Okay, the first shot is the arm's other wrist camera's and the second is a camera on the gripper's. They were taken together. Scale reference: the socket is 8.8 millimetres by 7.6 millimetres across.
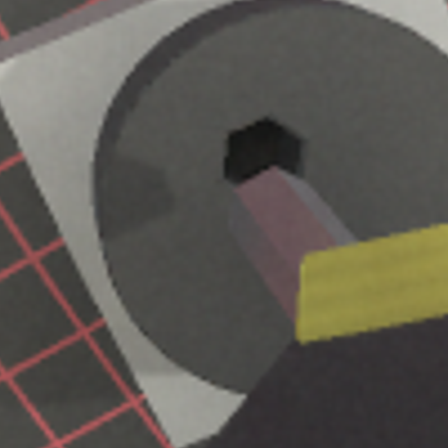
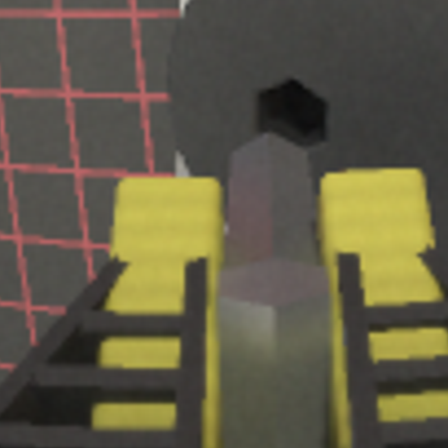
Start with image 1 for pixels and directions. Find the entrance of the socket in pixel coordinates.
(263, 160)

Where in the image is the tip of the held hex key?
(266, 203)

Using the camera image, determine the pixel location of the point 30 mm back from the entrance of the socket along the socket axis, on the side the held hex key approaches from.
(344, 251)

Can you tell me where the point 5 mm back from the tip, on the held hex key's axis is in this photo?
(287, 230)

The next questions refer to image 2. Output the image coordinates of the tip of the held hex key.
(269, 170)

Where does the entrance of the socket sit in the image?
(289, 119)

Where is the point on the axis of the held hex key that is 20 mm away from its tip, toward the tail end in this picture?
(272, 244)

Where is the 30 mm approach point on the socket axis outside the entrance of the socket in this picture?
(184, 226)

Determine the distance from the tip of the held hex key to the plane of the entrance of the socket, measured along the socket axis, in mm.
9.6

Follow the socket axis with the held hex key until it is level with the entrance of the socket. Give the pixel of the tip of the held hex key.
(297, 139)

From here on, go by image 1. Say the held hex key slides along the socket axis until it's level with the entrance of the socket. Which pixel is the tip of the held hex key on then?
(246, 177)

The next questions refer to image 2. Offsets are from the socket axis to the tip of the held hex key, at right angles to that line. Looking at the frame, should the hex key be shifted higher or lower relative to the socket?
Higher

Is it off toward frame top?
No

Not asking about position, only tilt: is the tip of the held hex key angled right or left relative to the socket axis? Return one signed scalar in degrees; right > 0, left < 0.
-18

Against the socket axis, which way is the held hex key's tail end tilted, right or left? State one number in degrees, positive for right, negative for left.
+18

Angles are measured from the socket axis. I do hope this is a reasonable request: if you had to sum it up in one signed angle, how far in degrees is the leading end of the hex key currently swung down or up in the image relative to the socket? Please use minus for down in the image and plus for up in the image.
-3°

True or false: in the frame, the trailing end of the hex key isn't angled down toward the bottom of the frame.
True
